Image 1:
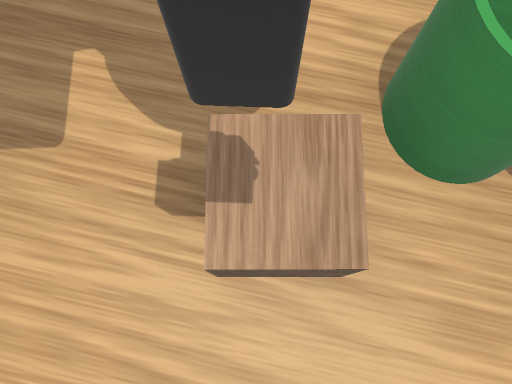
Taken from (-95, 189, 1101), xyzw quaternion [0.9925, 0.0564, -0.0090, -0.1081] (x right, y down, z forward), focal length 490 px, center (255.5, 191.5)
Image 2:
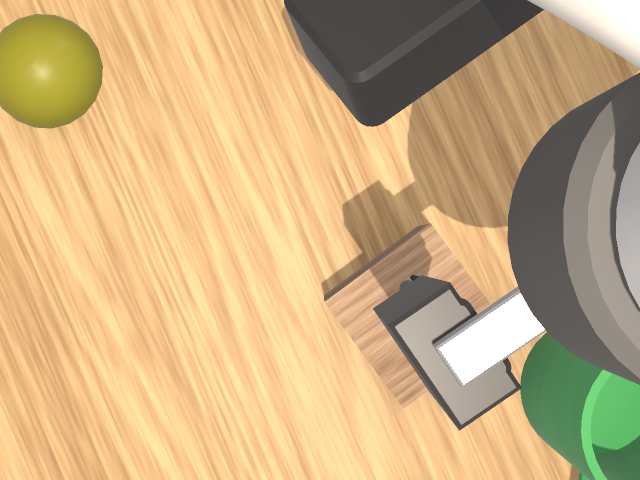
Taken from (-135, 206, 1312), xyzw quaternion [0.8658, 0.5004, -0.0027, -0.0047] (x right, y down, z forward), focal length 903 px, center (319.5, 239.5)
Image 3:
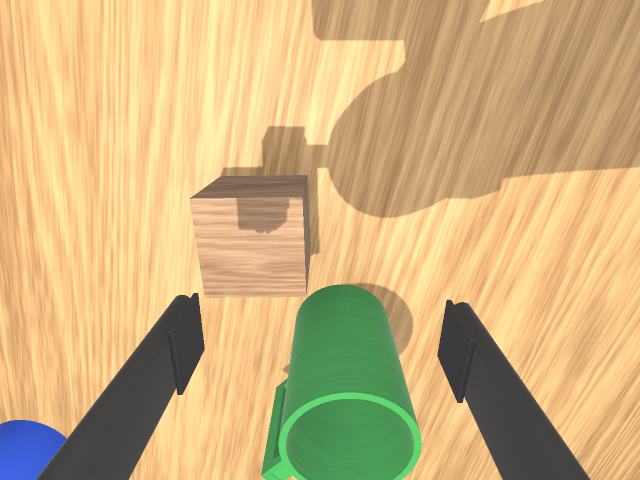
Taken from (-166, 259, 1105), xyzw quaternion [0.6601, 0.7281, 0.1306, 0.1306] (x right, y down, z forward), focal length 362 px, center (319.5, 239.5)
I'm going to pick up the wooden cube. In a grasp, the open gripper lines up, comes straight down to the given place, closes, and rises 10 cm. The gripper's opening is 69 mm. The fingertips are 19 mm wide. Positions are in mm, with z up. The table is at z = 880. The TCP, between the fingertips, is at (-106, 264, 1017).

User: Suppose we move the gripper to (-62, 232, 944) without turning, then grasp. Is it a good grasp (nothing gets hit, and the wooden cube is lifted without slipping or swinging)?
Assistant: No

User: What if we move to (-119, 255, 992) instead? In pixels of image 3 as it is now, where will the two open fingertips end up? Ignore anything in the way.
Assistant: (200, 244) and (403, 249)

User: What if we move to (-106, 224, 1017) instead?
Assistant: (62, 309) and (302, 315)
